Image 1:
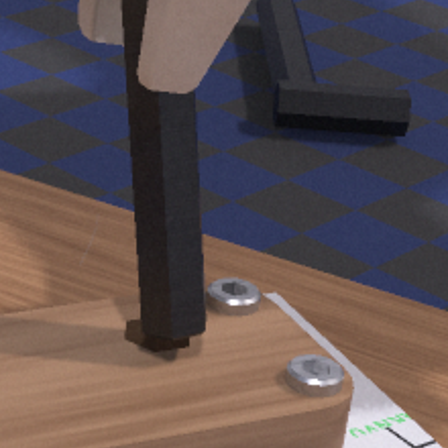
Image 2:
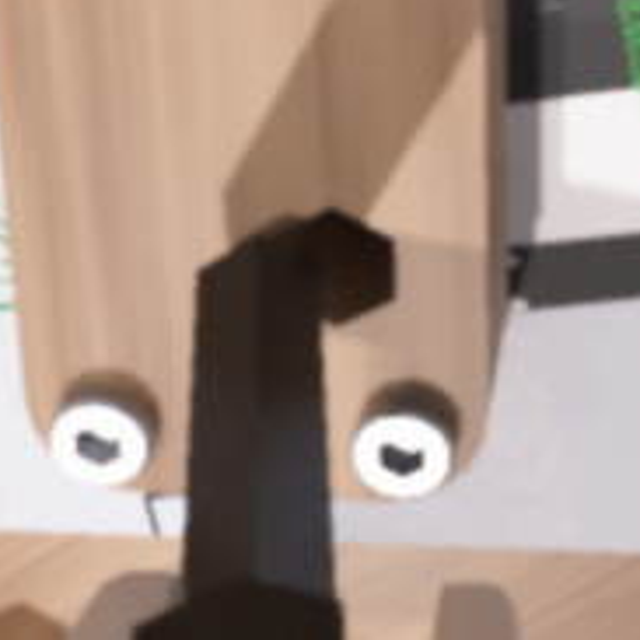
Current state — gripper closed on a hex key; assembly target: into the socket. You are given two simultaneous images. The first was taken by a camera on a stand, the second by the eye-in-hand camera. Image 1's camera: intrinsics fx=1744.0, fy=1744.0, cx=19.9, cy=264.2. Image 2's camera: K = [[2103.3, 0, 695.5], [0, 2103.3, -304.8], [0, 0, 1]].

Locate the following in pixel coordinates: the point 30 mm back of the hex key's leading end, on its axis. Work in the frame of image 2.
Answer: (259, 613)
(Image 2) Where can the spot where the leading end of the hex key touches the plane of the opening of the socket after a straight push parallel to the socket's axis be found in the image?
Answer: (269, 263)
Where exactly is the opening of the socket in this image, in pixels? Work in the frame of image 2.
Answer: (334, 267)
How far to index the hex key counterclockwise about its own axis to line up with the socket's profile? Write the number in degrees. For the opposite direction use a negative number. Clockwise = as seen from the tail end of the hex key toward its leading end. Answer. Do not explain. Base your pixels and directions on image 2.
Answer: 0
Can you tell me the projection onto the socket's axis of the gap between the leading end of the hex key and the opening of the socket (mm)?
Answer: 2.9 mm
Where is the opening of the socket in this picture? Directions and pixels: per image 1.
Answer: (157, 333)
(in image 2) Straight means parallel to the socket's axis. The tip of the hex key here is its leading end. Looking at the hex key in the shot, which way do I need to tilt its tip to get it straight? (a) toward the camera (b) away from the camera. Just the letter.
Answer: a
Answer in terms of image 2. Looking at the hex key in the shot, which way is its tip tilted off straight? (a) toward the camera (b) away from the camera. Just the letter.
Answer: b
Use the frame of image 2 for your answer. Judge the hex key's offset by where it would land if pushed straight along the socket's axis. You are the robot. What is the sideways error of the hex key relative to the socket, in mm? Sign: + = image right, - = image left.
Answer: -4.1 mm
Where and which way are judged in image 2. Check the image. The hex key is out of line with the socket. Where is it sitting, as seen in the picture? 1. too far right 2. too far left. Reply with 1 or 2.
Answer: 2
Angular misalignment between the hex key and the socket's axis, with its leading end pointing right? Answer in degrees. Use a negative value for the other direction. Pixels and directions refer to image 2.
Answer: -11
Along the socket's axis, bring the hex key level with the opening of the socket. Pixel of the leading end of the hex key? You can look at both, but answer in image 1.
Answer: (172, 350)
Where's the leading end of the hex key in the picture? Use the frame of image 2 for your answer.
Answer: (259, 290)
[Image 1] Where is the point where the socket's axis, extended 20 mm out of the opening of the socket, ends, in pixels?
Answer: (174, 188)
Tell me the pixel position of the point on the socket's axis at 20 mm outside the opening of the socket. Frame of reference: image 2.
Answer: (267, 478)
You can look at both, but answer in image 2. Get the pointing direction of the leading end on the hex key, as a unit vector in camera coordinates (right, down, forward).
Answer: [-0.20, -0.27, 0.94]
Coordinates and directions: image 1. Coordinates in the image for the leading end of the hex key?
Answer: (174, 329)
